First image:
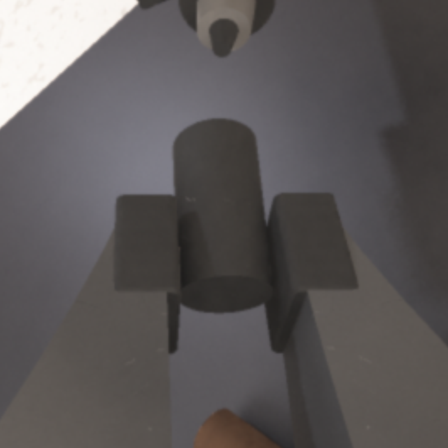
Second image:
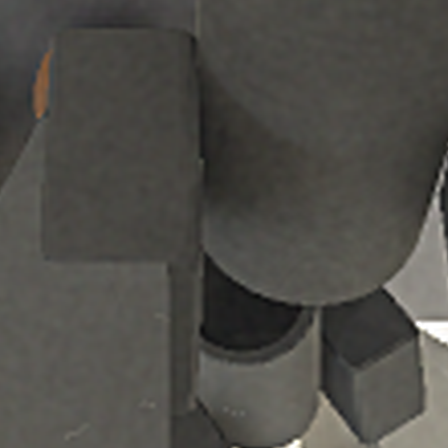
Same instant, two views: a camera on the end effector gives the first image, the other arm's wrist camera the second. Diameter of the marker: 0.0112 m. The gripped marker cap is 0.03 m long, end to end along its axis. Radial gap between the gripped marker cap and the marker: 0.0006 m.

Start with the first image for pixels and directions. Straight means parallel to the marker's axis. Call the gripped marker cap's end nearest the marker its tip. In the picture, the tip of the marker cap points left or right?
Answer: left

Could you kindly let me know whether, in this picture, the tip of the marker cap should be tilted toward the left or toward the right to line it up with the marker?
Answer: The tip should be tilted toward the right.

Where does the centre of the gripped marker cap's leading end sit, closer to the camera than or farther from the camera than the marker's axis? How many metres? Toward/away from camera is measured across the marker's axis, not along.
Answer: Farther, 0.0075 m

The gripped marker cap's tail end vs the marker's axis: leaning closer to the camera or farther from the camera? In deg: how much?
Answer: 0°

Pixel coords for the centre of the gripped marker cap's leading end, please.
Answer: x=214, y=145

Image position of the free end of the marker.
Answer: x=222, y=50

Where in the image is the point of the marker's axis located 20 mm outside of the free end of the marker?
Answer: x=214, y=136

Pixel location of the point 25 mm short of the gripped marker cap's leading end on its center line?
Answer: x=223, y=269

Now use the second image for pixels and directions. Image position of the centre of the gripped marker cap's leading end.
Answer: x=242, y=294

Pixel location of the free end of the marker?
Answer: x=293, y=277

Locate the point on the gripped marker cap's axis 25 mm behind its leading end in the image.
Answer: x=255, y=379

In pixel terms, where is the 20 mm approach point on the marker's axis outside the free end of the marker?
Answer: x=276, y=371

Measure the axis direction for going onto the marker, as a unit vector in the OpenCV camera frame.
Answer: [0.00, -0.52, -0.85]

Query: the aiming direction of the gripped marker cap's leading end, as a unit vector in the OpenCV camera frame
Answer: [-0.11, -0.46, -0.88]

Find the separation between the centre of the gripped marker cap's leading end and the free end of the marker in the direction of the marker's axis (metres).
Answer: 0.0159 m

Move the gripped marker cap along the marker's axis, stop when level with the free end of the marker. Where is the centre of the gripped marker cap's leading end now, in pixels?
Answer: x=252, y=213

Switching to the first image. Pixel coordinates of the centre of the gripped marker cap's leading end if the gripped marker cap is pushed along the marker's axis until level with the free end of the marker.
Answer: x=220, y=80
